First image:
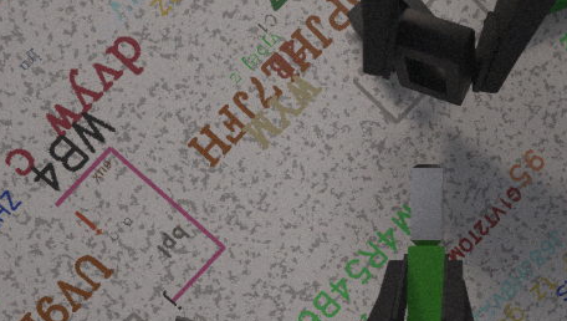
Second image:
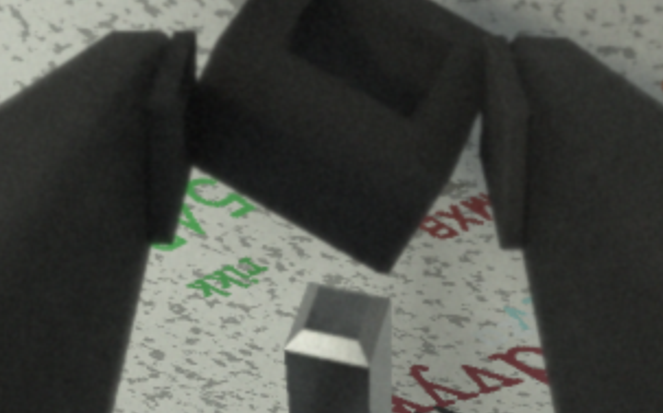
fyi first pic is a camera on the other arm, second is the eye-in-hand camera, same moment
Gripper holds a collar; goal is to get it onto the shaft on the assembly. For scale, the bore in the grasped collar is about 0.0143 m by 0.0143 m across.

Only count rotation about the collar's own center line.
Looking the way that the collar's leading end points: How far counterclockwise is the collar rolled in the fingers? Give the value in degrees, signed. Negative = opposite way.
-19

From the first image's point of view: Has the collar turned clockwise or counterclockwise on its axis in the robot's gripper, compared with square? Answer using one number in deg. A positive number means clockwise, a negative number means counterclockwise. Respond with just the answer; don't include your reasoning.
-19

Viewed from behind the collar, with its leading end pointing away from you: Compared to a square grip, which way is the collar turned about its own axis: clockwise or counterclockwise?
clockwise

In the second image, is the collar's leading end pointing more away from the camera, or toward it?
away
